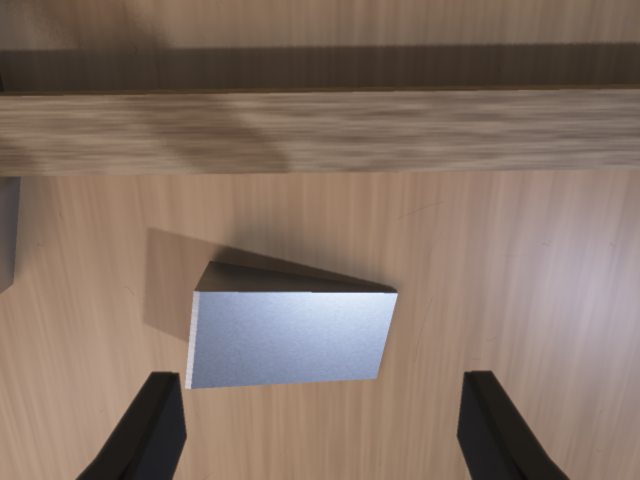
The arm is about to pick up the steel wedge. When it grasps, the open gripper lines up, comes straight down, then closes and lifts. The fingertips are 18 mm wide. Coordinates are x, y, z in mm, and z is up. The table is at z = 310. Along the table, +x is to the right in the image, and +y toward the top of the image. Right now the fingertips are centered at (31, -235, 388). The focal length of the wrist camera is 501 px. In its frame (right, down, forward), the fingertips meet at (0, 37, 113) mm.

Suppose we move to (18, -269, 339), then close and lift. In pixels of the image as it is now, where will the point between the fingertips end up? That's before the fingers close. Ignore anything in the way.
(282, 391)

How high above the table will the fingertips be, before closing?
29 mm

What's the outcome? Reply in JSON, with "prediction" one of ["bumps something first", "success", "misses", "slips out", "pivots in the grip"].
{"prediction": "misses"}

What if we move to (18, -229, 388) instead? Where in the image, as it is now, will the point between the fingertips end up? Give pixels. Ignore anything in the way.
(262, 382)

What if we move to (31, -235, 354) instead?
(321, 326)

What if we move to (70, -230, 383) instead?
(492, 373)
